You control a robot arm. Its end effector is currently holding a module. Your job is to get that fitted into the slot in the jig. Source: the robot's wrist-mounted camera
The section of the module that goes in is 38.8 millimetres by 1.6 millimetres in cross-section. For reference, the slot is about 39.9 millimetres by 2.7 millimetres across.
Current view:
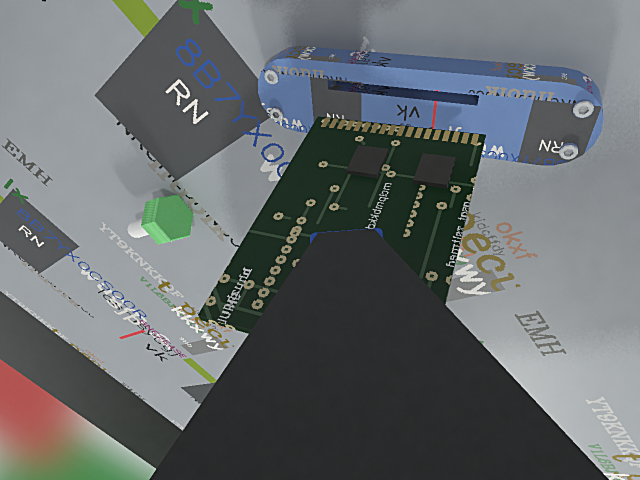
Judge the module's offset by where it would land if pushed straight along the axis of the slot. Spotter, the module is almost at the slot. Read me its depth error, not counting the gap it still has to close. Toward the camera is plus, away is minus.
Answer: +3.2 mm

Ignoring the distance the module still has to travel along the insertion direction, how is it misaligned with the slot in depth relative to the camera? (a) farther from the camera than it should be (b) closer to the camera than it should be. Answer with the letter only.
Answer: b

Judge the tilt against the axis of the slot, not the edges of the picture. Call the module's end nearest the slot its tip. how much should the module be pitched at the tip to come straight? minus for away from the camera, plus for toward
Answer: -6.3°

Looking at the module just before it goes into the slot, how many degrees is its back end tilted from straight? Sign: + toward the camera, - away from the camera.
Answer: -6.3°

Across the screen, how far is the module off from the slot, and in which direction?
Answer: 3.4 mm to the right

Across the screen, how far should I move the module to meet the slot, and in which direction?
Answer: 3.4 mm to the left

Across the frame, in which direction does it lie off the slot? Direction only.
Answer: right

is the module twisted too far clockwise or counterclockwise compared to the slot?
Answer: counterclockwise
